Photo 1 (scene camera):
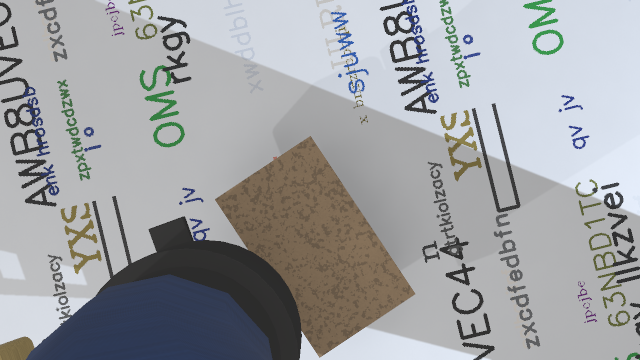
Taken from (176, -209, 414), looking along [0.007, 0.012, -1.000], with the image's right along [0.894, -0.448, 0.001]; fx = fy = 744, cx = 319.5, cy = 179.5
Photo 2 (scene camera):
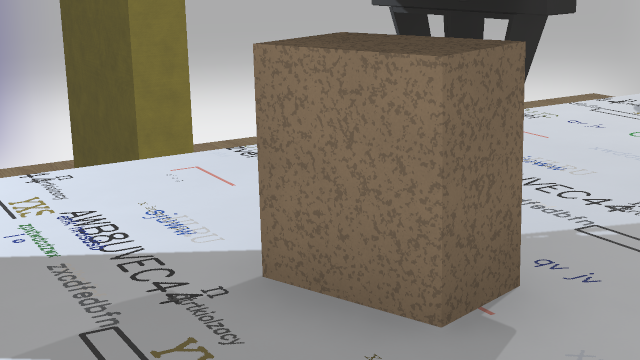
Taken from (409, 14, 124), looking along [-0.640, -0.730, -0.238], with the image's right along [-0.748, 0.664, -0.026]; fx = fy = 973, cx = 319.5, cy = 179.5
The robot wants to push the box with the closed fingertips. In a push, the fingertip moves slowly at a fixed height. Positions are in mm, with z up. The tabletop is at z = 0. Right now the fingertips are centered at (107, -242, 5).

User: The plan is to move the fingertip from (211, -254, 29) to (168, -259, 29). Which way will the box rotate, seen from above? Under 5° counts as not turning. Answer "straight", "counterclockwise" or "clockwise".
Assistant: clockwise
